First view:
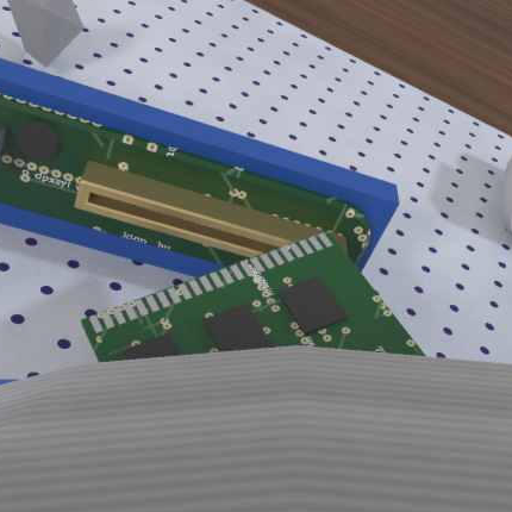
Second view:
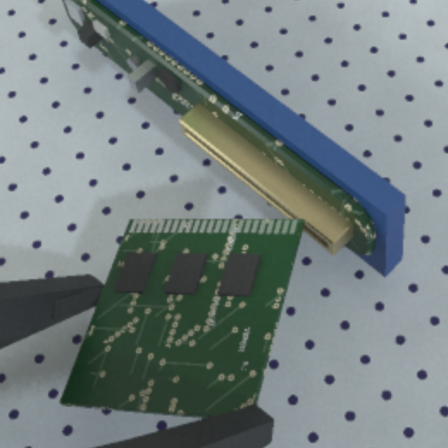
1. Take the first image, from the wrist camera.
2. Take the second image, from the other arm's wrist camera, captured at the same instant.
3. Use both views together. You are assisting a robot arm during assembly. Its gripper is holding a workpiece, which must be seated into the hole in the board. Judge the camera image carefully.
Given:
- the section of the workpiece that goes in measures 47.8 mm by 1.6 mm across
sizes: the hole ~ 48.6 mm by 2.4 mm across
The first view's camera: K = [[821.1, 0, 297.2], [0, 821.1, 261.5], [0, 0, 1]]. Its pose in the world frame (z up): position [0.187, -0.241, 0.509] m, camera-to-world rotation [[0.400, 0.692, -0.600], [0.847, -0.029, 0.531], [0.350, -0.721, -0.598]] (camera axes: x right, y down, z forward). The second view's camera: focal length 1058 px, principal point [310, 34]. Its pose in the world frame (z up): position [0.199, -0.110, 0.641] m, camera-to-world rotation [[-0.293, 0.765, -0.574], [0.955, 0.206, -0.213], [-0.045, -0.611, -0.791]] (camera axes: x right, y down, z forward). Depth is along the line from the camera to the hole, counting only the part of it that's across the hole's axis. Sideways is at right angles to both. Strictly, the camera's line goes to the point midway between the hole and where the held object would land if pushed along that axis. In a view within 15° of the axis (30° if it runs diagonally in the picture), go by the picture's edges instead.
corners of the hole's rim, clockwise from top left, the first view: [89, 193], [334, 264], [329, 272], [87, 203]
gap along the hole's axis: 13.3 mm
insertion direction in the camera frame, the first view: [0.00, -0.64, 0.77]
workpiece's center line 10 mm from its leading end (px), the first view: [235, 313]
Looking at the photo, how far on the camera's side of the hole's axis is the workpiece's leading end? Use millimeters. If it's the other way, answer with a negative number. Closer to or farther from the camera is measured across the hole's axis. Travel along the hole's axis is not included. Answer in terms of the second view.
1.3
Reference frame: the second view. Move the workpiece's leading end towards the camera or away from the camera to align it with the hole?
away
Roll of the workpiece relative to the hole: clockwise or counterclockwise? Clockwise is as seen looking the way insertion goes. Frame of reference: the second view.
counterclockwise
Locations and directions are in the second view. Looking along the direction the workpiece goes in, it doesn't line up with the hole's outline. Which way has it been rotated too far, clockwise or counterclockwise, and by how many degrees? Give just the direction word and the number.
counterclockwise 20
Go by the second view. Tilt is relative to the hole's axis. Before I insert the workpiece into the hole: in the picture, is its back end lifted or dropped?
Dropped
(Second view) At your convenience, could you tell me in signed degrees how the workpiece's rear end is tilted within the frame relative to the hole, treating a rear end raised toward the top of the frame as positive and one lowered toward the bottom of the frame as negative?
-25°
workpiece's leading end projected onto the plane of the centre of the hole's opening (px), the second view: [253, 183]
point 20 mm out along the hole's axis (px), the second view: [194, 241]
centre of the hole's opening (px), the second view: [253, 185]
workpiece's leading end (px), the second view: [214, 220]
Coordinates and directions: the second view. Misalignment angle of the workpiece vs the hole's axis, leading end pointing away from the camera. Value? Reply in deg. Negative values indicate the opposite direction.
16
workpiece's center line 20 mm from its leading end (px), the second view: [189, 295]
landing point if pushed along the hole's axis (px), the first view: [216, 229]
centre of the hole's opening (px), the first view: [214, 234]
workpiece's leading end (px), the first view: [211, 274]
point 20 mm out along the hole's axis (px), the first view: [205, 305]
